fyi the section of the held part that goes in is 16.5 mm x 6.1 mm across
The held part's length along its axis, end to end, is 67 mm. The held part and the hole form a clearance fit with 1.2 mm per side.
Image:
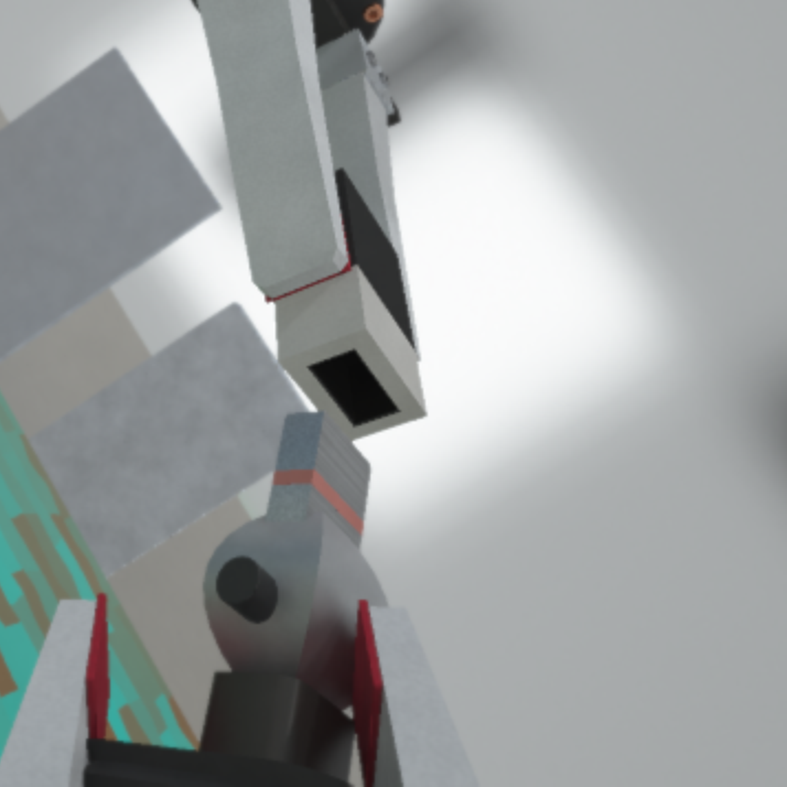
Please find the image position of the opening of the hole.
[354, 389]
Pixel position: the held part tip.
[330, 438]
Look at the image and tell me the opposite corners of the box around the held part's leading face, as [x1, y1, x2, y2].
[288, 410, 370, 464]
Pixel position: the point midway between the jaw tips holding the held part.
[230, 647]
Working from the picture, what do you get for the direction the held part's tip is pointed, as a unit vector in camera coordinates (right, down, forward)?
[0.23, -0.80, 0.55]
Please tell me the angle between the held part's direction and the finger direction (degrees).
33.1
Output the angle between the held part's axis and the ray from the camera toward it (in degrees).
63.0
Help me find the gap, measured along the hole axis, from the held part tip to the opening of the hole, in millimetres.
27
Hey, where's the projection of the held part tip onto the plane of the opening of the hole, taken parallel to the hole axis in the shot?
[316, 308]
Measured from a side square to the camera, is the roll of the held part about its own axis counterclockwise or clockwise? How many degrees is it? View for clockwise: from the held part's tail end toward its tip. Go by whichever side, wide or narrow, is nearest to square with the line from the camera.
29.8 degrees counterclockwise
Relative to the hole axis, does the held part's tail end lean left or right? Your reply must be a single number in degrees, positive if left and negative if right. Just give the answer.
13.8
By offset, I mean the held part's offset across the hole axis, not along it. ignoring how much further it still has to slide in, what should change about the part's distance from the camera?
make it farther
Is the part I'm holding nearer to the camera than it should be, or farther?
It's nearer than it should be.
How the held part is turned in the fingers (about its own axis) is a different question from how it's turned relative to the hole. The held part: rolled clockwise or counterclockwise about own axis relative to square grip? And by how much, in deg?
30.9 degrees counterclockwise
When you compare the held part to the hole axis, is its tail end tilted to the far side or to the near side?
Far side
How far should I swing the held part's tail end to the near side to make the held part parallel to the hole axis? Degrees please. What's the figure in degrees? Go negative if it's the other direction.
9.2
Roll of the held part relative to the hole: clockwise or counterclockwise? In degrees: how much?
0.6 degrees clockwise
